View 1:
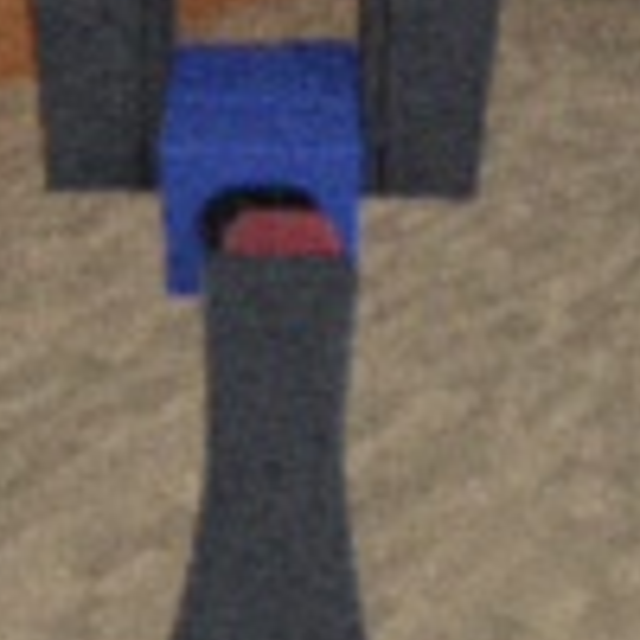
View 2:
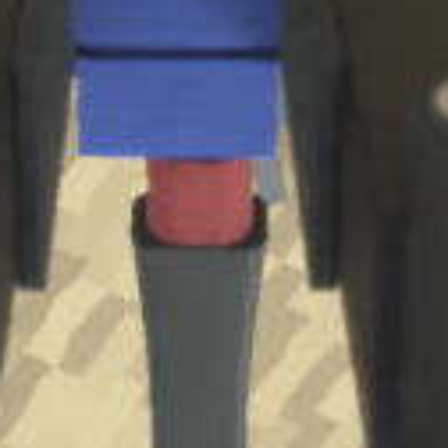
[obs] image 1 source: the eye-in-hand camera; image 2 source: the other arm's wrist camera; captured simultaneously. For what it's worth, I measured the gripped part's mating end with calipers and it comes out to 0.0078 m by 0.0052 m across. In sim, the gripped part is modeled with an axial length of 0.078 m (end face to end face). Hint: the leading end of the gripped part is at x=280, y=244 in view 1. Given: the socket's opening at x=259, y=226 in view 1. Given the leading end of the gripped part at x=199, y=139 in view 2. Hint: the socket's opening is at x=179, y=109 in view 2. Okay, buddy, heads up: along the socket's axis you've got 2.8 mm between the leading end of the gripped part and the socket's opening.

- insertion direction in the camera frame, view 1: [0.02, -0.59, 0.80]
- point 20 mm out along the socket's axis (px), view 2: x=180, y=313
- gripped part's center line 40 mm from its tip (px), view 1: x=271, y=582
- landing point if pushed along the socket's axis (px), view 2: x=199, y=108
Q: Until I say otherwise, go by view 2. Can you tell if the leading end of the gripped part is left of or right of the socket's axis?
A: right
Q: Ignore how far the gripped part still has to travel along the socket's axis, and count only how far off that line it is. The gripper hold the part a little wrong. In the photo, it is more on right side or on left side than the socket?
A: Right side
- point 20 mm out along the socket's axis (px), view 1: x=252, y=363
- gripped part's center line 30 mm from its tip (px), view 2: x=199, y=427
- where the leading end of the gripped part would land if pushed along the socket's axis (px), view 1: x=281, y=227
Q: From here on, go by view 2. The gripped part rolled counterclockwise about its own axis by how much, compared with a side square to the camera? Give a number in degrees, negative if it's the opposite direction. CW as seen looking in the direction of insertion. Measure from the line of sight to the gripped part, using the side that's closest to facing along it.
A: 0
